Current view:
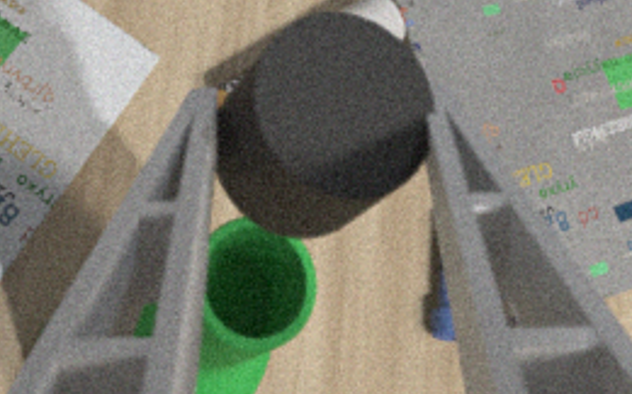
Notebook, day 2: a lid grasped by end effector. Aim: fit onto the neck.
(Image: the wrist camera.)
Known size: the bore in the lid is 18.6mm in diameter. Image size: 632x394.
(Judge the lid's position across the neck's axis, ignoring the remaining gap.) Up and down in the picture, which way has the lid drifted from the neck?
Up
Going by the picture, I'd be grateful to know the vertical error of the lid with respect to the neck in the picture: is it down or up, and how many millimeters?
Up, 13 mm
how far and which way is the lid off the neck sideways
1 mm left
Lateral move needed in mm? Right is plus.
1 mm
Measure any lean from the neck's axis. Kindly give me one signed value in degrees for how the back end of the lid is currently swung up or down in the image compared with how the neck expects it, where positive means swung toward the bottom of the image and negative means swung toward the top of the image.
-2°
